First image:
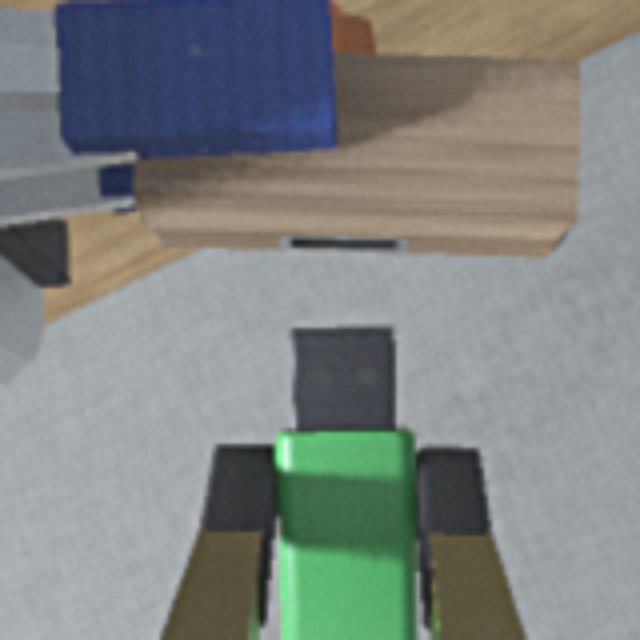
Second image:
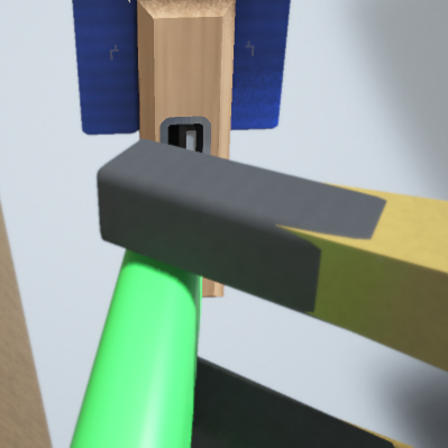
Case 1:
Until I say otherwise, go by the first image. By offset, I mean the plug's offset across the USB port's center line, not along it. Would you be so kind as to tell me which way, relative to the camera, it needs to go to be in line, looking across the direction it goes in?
Toward the camera

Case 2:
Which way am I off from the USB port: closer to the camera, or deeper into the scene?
Deeper into the scene.

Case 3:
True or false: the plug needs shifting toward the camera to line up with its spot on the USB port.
True

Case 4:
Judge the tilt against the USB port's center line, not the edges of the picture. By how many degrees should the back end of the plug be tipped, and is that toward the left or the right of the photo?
3°, toward the left.

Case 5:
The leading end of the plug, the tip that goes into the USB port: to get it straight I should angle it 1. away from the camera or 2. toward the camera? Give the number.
1
